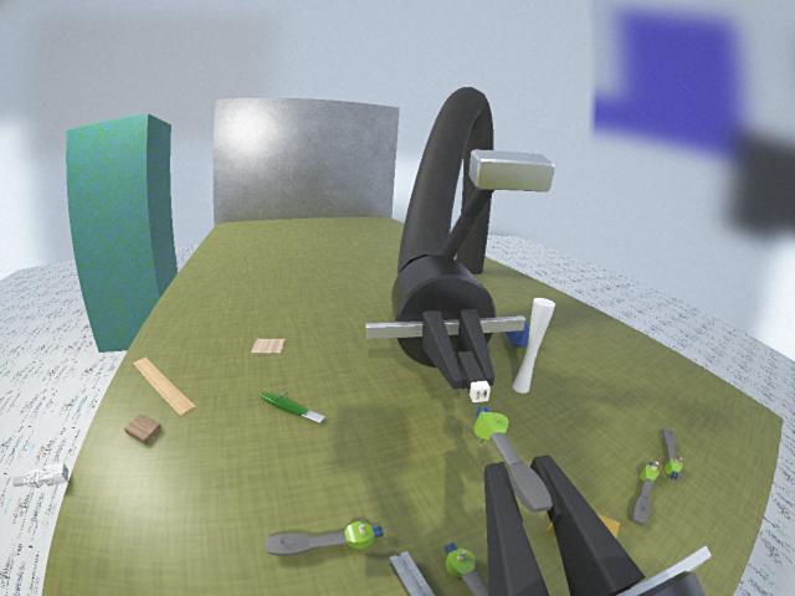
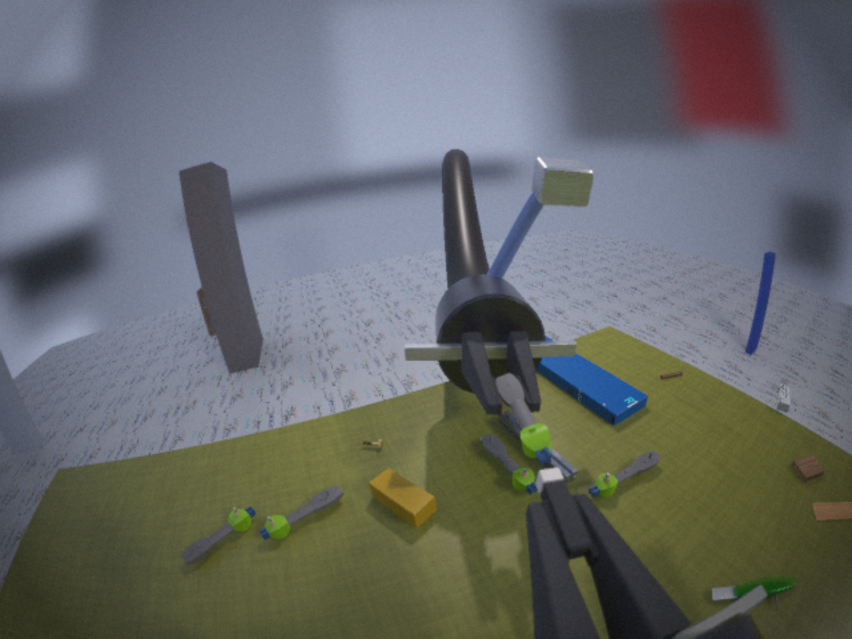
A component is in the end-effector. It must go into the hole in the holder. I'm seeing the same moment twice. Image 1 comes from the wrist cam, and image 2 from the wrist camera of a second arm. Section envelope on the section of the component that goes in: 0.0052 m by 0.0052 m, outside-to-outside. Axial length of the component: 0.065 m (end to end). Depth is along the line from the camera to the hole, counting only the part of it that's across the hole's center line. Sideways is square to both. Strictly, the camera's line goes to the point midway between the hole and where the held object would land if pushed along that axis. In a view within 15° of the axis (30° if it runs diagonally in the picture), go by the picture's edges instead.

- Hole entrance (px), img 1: (481, 395)
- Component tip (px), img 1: (481, 410)
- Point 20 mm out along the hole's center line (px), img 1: (492, 420)
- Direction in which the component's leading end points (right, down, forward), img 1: [-0.15, -0.30, 0.94]
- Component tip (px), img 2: (545, 460)
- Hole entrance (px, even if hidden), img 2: (547, 476)
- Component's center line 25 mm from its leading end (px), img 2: (527, 423)
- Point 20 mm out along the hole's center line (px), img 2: (534, 444)
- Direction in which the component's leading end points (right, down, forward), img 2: [0.12, 0.43, -0.89]
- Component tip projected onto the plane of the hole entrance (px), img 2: (552, 477)
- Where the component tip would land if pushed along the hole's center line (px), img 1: (476, 397)
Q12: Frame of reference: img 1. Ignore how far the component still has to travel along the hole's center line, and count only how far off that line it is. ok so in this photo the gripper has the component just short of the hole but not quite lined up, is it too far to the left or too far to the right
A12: too far to the left
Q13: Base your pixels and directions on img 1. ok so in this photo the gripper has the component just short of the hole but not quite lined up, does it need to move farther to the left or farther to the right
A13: farther to the right
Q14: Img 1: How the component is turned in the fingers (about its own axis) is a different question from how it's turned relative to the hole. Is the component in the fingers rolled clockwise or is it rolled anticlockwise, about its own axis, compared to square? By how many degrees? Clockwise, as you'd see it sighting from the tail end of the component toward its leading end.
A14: Can't tell exactly from this view: probably between 26° clockwise and 3° anticlockwise. A closer look or another angle would help.
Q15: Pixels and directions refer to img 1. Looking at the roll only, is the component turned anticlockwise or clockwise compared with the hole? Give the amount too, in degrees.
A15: Unclear from this view: probably between 34° clockwise and 4° clockwise. A closer look or another angle would help.
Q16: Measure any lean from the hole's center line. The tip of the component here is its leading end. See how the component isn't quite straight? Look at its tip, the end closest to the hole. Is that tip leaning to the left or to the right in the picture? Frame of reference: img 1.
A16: Left
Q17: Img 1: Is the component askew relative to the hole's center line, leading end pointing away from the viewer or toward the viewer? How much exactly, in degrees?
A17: 1° away
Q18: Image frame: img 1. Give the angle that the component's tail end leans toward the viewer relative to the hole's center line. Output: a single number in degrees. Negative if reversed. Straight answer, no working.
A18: 1
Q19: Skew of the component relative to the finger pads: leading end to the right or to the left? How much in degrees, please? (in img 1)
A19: 7° left
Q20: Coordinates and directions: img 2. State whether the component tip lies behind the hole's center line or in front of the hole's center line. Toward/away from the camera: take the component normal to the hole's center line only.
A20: Behind
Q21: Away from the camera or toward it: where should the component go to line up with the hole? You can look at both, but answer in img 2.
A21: Toward it
